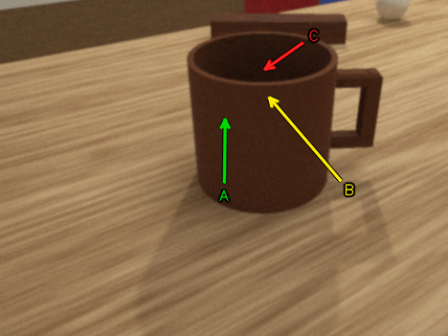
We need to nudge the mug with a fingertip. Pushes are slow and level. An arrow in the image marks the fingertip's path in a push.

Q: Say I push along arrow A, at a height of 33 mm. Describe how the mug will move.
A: It slides, and turns clockwise by about 45° (seen from above).
